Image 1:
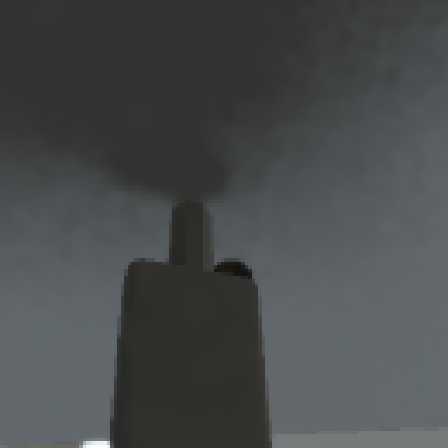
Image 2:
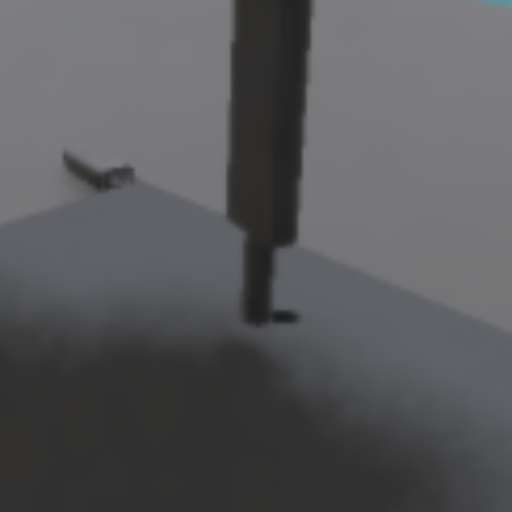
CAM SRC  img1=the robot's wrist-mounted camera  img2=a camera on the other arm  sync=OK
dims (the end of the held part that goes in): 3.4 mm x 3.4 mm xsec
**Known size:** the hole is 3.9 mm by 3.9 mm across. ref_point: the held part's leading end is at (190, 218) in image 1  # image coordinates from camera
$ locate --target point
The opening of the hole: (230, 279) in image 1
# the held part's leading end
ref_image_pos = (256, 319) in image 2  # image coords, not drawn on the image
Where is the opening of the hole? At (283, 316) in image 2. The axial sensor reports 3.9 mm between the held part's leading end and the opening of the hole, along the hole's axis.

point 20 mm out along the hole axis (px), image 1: (247, 413)
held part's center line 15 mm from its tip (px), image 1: (190, 313)
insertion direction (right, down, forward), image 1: [-0.04, -0.46, 0.89]
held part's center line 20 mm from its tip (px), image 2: (264, 161)
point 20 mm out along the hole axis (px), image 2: (288, 165)
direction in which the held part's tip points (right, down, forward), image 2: [-0.07, 0.84, 0.55]
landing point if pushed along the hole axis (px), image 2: (255, 348)
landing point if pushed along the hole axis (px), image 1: (188, 197)
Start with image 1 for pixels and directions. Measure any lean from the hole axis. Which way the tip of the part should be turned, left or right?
It should be turned to the left.
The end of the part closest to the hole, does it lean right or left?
It leans right.
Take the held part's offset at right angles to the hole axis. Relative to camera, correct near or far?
Far
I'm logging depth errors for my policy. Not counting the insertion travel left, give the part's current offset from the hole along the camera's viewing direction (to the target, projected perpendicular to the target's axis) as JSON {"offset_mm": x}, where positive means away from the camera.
{"offset_mm": -9}
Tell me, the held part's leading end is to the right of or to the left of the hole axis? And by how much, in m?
left, 0.003 m
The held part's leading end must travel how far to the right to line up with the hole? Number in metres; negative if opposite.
+0.003
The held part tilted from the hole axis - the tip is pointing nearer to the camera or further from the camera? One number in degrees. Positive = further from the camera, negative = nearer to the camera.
0
